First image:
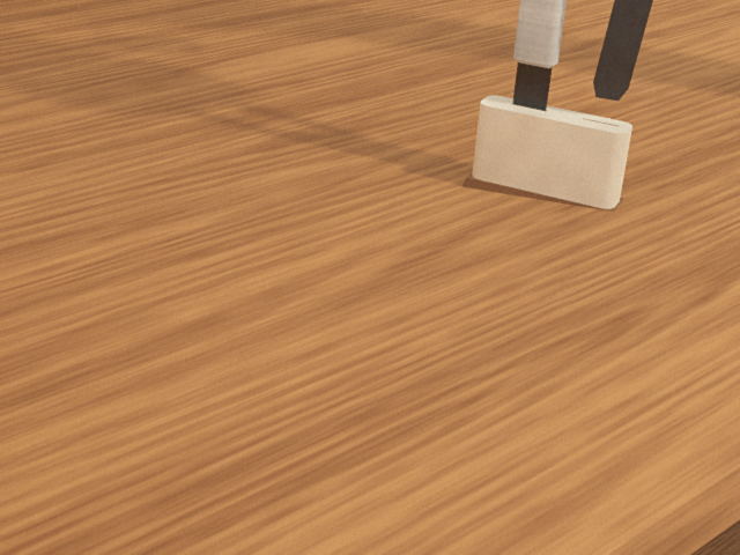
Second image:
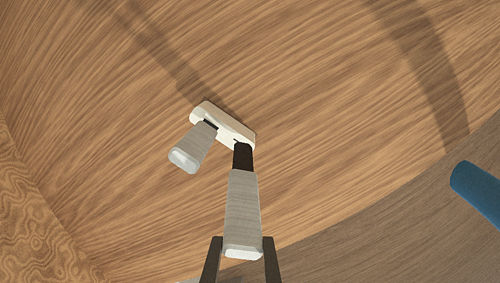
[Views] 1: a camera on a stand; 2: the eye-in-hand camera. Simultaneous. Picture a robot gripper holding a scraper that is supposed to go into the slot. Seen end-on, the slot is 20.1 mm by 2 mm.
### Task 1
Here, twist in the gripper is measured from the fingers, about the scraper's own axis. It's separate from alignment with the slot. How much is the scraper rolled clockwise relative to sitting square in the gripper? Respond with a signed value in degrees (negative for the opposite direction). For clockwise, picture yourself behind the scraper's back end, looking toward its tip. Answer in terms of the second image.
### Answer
12.9
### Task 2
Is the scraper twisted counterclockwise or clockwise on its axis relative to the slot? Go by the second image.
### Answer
Counterclockwise
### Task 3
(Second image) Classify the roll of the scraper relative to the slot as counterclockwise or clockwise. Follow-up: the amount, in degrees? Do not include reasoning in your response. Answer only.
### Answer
Counterclockwise, 22.4°
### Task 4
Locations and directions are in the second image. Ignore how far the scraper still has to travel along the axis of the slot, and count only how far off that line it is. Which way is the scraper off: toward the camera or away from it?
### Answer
Toward the camera, 5.6 mm.
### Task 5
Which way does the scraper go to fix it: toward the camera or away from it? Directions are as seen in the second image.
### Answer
Away from the camera, 5.6 mm.
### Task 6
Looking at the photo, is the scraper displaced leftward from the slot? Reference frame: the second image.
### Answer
No
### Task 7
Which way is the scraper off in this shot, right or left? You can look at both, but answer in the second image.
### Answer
It's off to the right.
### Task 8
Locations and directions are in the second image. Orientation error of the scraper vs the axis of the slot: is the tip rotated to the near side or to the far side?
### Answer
Near side
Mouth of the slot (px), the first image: [600, 122]
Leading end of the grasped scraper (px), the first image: [607, 99]
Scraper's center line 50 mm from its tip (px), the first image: [631, 10]
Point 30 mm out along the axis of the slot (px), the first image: [609, 68]
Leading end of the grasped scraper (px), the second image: [243, 142]
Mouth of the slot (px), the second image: [240, 143]
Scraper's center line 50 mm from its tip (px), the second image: [242, 167]
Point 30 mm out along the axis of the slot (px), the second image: [238, 153]
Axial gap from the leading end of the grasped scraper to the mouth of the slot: 11.4 mm
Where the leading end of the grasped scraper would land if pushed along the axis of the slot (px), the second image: [243, 139]
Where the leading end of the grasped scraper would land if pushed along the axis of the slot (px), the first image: [603, 119]
